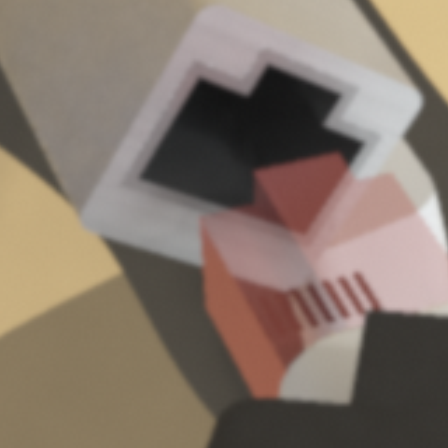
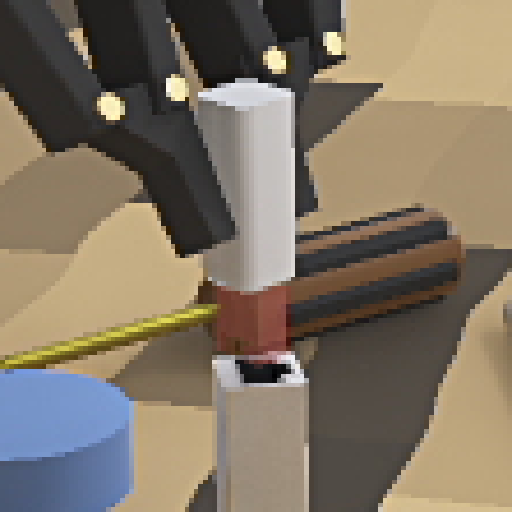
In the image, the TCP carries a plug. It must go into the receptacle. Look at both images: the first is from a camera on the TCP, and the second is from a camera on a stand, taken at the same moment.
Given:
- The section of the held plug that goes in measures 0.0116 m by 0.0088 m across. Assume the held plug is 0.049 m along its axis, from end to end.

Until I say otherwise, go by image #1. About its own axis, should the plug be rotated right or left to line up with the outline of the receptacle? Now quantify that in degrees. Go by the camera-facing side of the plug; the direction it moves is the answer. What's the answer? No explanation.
right, 34°
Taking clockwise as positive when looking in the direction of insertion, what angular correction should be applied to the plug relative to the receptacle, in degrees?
34°
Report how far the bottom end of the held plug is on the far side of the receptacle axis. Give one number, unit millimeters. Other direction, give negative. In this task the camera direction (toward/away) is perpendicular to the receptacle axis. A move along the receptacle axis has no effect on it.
+2.9
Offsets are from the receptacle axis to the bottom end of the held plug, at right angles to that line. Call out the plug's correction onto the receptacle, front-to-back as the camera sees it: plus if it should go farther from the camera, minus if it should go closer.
-2.9 mm
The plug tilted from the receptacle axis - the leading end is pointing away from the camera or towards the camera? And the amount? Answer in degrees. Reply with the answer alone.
0°
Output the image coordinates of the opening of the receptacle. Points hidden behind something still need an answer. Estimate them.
[254, 159]
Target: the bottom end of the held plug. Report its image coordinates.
[297, 237]
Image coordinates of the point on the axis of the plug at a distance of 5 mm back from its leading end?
[329, 291]
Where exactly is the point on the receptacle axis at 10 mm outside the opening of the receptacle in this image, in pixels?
[319, 265]
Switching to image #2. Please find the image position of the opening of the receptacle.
[258, 370]
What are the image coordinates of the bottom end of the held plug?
[250, 354]
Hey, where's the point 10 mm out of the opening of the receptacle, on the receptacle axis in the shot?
[257, 319]
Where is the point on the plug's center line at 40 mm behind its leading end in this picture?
[246, 144]
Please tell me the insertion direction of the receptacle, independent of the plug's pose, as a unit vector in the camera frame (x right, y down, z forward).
[0.03, 0.93, 0.37]
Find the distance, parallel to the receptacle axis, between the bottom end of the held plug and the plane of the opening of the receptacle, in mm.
4.2 mm
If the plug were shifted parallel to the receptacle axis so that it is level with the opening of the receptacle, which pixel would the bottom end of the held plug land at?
[251, 376]
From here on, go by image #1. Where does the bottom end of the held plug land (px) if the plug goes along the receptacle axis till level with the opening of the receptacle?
[271, 194]
